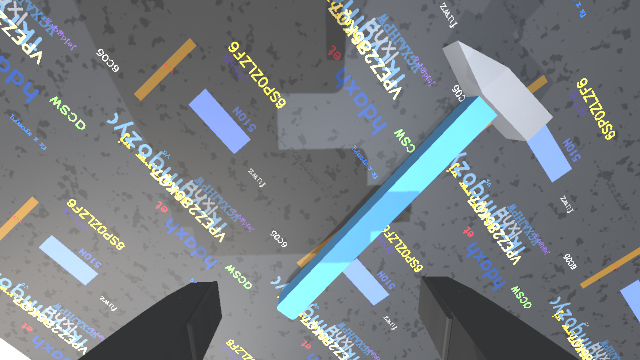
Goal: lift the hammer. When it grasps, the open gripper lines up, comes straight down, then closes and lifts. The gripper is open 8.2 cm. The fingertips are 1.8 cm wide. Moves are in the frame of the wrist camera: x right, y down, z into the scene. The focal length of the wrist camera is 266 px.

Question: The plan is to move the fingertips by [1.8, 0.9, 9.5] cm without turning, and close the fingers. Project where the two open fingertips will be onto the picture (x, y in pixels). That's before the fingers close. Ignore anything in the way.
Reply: [290, 254] and [396, 252]

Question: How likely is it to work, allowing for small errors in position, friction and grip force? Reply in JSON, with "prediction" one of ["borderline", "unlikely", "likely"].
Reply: {"prediction": "borderline"}

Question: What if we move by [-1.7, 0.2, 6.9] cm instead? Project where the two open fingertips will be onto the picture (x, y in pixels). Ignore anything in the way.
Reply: [233, 255] and [355, 252]

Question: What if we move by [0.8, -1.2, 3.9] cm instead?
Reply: [260, 245] and [407, 242]

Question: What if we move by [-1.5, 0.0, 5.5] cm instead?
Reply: [229, 259] and [362, 256]

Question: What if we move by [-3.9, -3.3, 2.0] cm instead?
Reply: [154, 212] and [323, 208]

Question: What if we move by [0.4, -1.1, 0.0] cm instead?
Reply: [231, 271] and [429, 267]

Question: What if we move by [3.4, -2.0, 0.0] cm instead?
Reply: [301, 250] and [500, 245]

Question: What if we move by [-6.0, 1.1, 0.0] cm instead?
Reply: [73, 325] and [272, 320]
